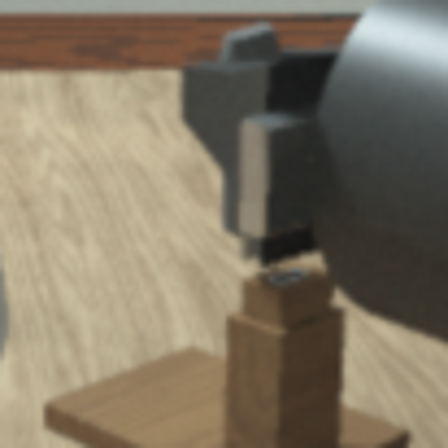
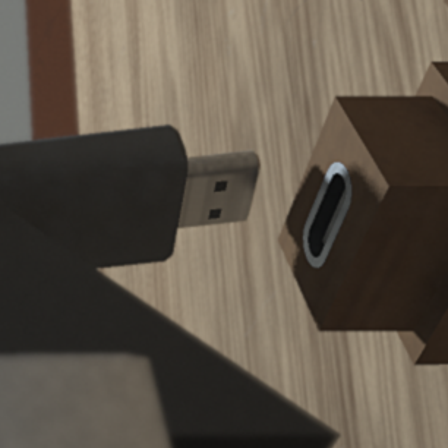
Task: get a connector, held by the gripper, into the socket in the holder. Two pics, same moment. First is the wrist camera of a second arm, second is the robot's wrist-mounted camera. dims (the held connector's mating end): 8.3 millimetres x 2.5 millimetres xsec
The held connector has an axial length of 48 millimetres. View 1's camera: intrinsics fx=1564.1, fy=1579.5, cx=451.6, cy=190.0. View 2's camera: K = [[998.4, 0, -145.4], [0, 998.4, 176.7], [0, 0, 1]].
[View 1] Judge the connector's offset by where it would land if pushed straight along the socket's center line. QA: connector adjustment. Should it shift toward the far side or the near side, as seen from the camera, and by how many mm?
Near side, 2.5 mm
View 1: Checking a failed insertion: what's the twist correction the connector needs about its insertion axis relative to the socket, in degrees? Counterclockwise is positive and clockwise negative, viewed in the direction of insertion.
4°
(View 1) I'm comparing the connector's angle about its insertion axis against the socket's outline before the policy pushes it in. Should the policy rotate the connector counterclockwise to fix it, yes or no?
Yes.
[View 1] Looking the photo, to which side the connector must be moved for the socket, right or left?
Right
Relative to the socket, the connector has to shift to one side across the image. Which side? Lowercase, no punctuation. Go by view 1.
right
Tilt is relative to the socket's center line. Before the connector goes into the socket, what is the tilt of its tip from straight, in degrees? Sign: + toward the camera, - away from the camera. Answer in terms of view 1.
-6°
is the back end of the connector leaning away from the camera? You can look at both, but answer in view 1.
no
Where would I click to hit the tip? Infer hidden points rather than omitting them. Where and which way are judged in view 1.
(255, 254)
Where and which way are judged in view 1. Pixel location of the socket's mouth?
(288, 275)
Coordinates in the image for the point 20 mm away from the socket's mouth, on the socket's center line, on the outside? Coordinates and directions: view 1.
(292, 183)
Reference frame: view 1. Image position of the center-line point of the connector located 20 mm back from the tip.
(253, 165)
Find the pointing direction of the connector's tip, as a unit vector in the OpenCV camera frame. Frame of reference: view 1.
[-0.03, 0.92, 0.39]
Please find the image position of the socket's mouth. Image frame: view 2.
(326, 216)
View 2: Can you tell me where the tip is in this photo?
(250, 186)
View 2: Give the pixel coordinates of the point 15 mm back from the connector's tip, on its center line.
(84, 204)
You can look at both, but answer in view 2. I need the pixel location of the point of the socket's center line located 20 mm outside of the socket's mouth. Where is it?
(87, 217)
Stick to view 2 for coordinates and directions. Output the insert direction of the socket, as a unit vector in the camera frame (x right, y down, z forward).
[1.00, 0.00, 0.00]
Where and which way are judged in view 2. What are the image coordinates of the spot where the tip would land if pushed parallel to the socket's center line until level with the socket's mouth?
(289, 185)
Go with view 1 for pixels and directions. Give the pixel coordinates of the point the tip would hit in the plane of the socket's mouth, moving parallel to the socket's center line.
(255, 270)
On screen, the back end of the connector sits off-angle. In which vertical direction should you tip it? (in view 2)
Up
